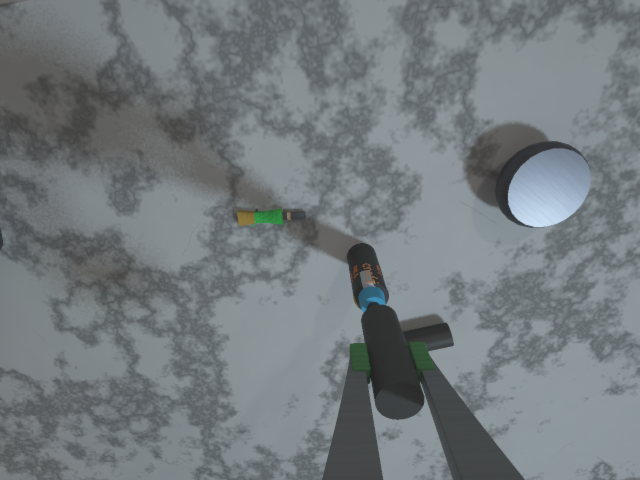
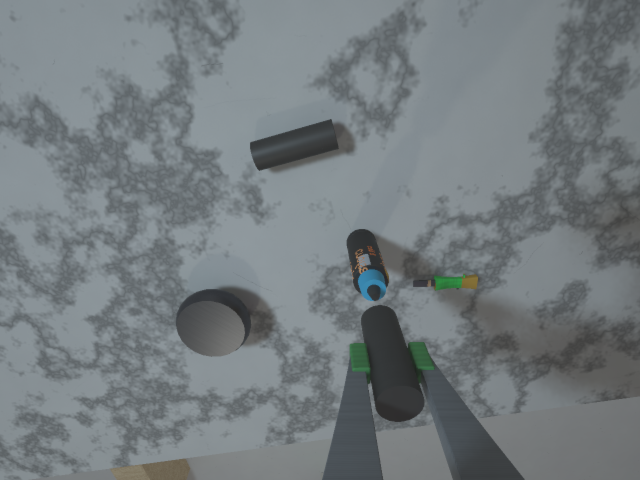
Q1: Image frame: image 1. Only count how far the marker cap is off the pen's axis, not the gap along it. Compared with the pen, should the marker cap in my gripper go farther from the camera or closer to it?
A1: It should go farther from the camera.
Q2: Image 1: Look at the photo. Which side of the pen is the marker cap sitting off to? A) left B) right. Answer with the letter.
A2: B
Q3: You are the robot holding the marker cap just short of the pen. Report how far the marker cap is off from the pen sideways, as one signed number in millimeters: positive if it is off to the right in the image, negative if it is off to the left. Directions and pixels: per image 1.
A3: +1.2 mm
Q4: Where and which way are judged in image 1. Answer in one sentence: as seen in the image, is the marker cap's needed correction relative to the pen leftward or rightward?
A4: Its needed correction is leftward.
